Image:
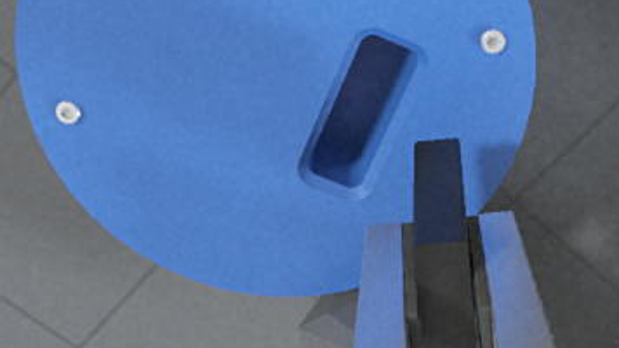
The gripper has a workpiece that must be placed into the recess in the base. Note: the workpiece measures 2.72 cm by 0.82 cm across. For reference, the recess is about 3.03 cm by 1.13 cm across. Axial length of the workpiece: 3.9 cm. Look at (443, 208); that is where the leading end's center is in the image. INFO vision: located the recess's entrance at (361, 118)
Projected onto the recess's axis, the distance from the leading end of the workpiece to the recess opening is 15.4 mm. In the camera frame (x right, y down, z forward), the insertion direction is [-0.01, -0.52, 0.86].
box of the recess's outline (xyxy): [303, 34, 422, 195]
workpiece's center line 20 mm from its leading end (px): (445, 262)
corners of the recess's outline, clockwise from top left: (365, 34), (422, 57), (358, 195), (303, 174)
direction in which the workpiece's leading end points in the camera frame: [0.02, -0.51, 0.86]
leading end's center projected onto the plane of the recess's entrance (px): (439, 172)
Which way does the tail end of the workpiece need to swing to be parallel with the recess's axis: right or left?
right
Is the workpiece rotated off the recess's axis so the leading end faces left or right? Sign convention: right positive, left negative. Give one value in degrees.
2
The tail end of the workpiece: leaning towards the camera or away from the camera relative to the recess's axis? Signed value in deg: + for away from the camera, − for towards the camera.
-1
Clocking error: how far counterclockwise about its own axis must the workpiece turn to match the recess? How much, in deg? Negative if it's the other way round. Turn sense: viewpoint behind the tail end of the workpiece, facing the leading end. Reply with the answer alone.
-30
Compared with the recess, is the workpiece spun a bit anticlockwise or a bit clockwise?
anticlockwise
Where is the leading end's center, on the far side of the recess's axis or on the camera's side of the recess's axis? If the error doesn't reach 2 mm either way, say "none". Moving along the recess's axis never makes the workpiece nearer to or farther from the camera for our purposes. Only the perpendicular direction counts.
far side
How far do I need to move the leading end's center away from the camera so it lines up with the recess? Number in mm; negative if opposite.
-11.9
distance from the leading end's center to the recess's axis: 18.6 mm
